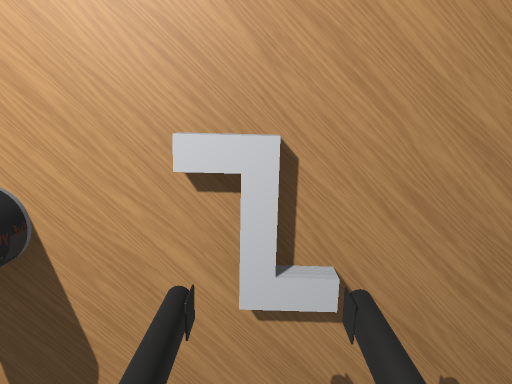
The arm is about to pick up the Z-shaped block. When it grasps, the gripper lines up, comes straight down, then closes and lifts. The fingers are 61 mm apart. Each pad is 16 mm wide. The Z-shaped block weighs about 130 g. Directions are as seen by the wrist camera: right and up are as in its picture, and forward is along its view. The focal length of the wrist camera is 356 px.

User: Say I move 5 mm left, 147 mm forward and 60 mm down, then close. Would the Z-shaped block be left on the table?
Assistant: Yes.

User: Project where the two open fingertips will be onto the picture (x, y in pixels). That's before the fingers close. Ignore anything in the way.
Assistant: (219, 319) and (293, 321)

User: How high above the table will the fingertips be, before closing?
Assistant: 7 mm

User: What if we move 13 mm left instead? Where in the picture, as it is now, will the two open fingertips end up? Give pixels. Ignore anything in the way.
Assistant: (163, 301) and (311, 304)
